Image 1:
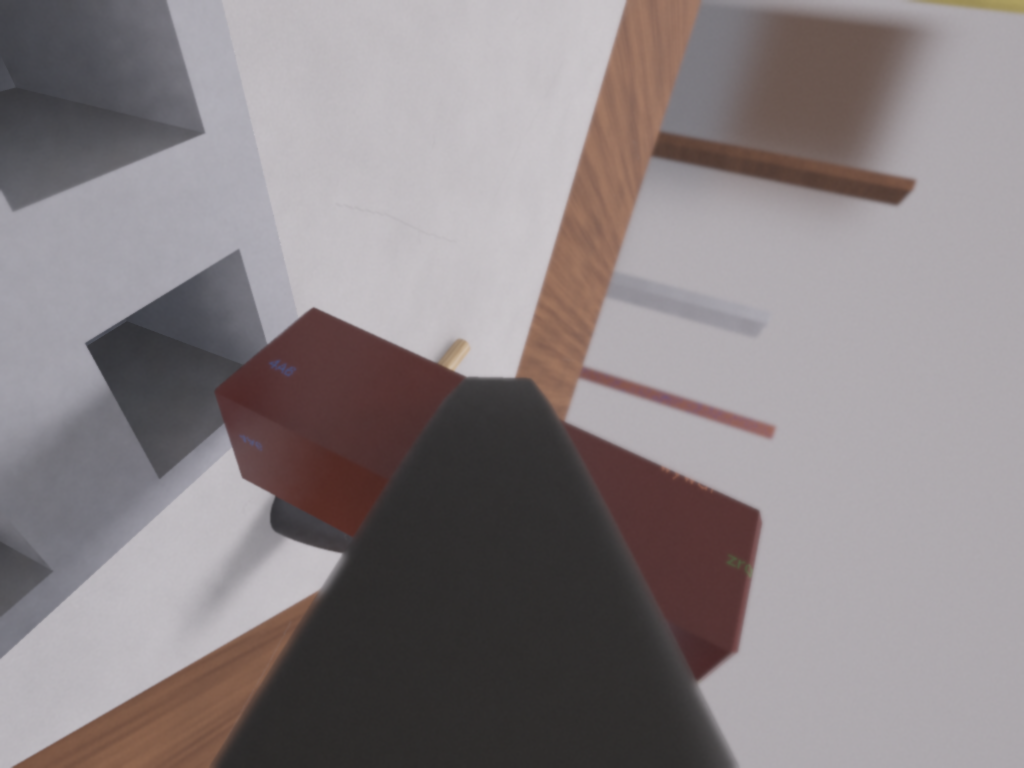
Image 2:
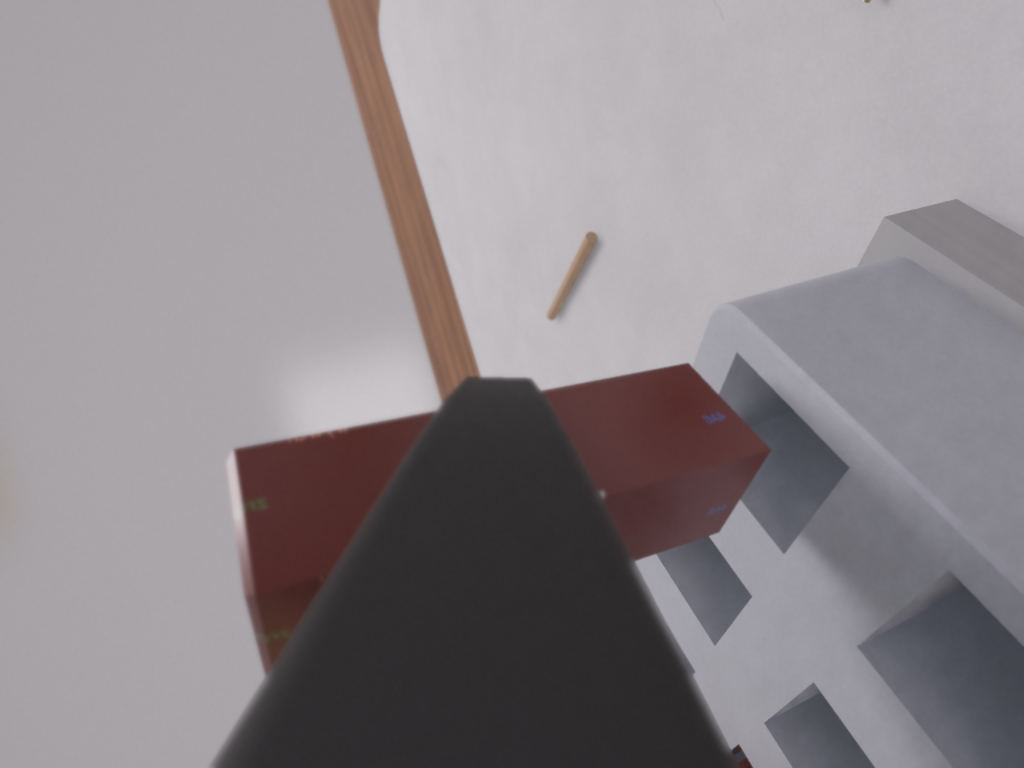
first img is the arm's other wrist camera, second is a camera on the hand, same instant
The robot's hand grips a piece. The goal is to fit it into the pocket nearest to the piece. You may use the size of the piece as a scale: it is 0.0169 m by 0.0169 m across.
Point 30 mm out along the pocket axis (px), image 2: (576, 523)
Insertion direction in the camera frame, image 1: [-0.91, -0.30, 0.28]
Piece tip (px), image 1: (272, 390)
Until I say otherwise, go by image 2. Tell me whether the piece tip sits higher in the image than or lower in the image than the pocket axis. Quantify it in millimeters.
4 mm higher
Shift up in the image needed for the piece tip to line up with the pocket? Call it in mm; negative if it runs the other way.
-4
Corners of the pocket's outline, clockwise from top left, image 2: (736, 351), (849, 467), (784, 554), (697, 445)
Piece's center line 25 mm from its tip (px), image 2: (550, 488)
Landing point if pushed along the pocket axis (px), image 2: (756, 428)
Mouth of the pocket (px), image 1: (199, 363)
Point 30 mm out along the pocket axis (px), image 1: (405, 442)
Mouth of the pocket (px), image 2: (760, 454)
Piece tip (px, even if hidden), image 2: (708, 446)
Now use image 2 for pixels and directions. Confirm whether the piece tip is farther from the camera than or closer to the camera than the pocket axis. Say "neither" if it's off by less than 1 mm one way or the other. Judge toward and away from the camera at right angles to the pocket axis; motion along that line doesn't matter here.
Closer
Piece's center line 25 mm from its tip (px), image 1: (443, 475)
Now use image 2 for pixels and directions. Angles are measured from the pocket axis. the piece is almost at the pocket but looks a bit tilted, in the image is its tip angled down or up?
its tip is angled down.
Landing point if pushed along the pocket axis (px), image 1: (220, 370)
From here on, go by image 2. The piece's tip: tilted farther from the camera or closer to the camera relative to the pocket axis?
Farther
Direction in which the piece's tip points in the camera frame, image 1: [-0.90, -0.40, 0.19]
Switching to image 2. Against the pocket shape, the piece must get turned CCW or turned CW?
CW
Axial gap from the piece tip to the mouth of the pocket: 8 mm
